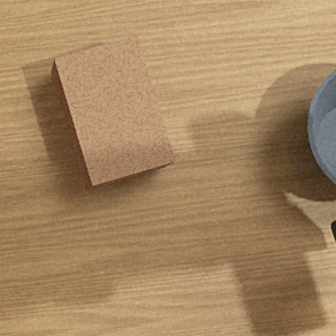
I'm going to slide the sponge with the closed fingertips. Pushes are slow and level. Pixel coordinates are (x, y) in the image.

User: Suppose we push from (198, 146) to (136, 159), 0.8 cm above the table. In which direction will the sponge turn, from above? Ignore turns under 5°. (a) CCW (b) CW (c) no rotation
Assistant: b
